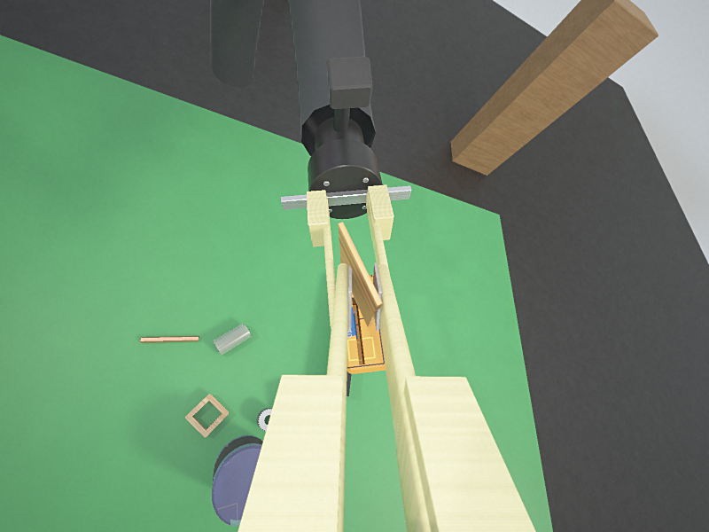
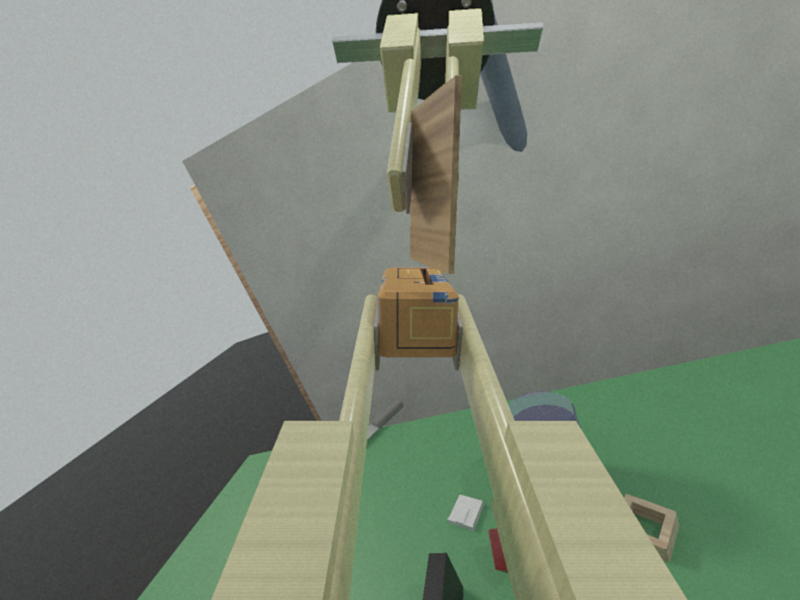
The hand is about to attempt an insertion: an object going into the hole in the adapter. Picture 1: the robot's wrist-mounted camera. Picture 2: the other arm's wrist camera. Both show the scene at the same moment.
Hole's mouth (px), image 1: (358, 329)
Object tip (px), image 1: (355, 296)
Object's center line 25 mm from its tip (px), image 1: (356, 285)
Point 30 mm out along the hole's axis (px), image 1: (359, 322)
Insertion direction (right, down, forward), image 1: [-0.02, 0.33, 0.94]
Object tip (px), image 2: (429, 265)
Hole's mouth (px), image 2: (426, 275)
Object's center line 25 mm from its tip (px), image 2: (430, 202)
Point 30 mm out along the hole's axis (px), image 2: (427, 210)
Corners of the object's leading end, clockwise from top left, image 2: (410, 258), (414, 258), (454, 273), (448, 274)
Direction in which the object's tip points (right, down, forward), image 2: [0.00, 0.96, 0.26]
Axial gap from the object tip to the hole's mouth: 7.9 mm
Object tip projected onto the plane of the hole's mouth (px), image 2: (428, 284)
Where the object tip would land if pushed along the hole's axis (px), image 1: (355, 299)
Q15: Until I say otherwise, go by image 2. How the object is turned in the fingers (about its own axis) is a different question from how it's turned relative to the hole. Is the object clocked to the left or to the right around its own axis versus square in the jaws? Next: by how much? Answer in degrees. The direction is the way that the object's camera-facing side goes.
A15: 24.7° right
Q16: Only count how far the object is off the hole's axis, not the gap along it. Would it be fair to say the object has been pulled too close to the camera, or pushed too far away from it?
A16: pulled
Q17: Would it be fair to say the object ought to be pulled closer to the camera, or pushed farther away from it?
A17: pushed
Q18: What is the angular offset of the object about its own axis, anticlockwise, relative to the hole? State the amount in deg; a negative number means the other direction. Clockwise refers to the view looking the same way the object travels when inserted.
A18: +17.7
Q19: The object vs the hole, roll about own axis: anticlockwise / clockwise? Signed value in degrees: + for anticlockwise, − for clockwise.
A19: +17.7
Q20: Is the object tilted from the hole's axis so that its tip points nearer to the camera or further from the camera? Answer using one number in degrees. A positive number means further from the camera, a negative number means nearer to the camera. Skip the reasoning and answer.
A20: +0.5
